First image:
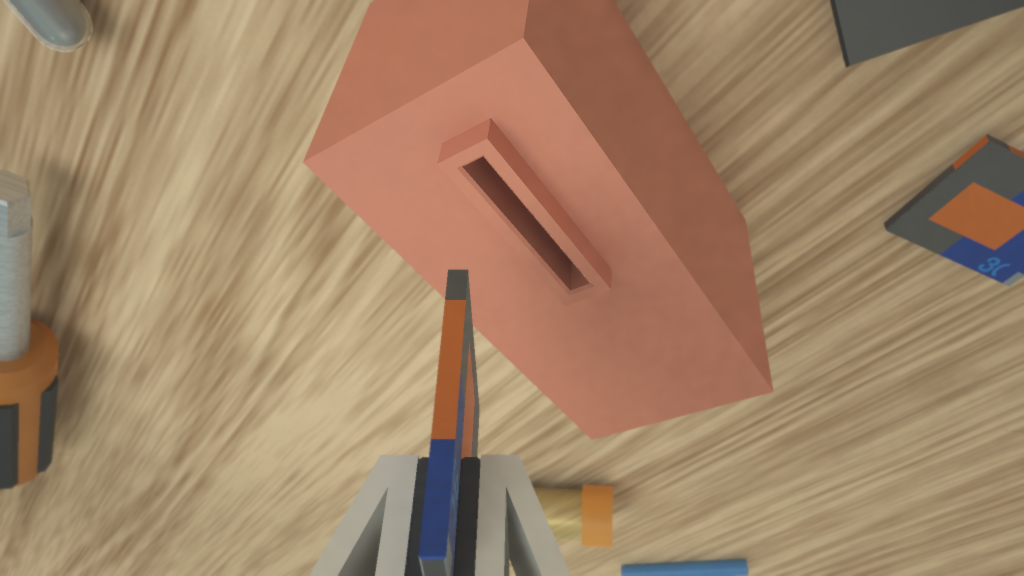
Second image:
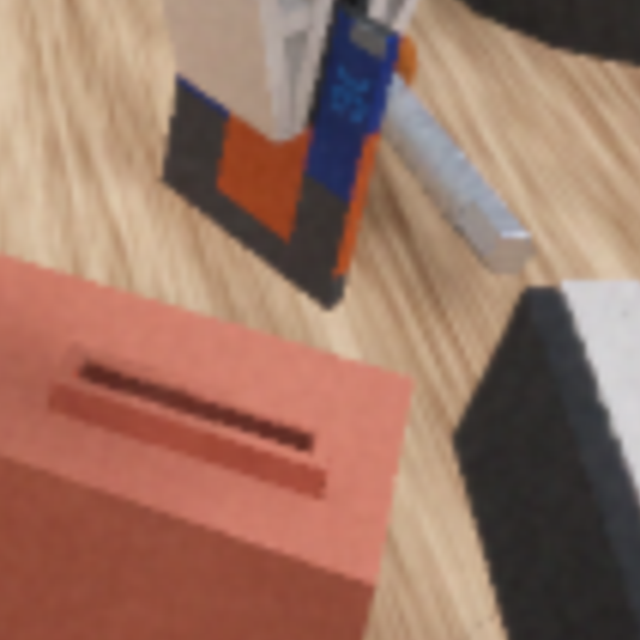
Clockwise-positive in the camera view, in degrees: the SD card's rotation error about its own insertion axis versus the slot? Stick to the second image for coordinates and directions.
33°
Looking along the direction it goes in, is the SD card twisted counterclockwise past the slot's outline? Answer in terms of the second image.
No.
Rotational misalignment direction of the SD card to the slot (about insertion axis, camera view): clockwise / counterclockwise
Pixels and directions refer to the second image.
clockwise
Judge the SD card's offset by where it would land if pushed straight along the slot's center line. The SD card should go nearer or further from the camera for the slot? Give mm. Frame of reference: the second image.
Nearer, 6 mm.
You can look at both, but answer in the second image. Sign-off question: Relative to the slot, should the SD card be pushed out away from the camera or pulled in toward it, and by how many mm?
In toward the camera, 6 mm
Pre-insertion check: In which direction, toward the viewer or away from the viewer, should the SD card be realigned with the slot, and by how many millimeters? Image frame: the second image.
Toward the viewer, 6 mm
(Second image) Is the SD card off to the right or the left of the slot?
It's off to the right.
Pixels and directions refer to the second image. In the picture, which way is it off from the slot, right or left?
right
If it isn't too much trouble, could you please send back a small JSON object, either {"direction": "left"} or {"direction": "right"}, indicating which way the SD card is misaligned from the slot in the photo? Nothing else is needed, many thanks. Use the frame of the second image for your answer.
{"direction": "right"}
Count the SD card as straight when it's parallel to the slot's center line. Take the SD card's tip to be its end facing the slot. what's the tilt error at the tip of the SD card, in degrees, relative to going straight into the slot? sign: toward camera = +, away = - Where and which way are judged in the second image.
-6°
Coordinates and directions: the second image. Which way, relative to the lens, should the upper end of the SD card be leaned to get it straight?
Away from the lens
